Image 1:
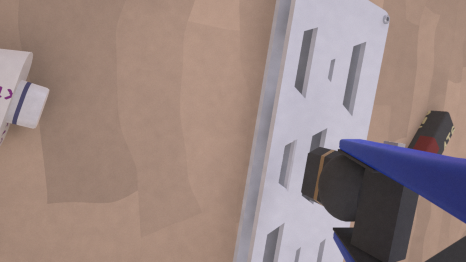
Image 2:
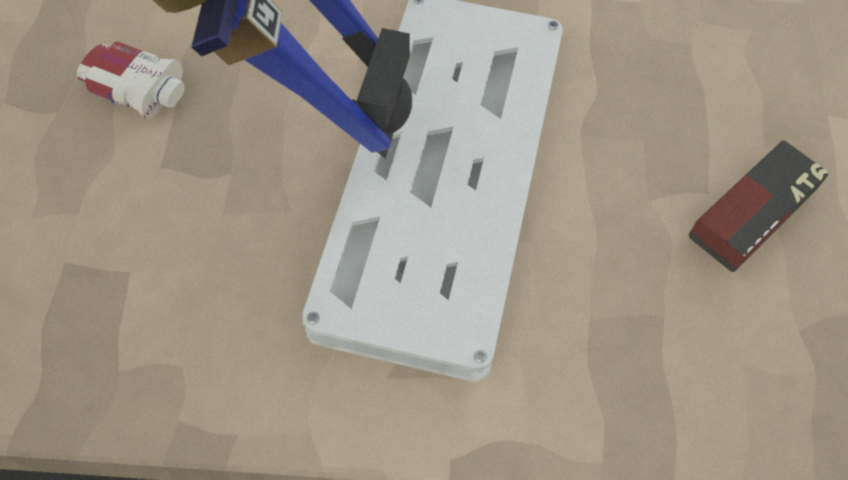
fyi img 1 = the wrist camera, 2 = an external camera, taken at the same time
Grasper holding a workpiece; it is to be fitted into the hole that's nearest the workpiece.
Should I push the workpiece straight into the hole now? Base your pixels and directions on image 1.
Yes. It's lined up and straight, so guide it straight in.
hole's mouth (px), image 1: (287, 165)
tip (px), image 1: (308, 172)
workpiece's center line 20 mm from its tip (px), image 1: (340, 184)
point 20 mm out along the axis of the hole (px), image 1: (313, 174)
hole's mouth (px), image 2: (386, 154)
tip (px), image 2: (386, 134)
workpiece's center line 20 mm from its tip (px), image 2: (385, 108)
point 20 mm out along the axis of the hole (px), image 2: (386, 130)
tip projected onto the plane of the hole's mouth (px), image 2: (387, 154)
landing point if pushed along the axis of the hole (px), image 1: (287, 165)
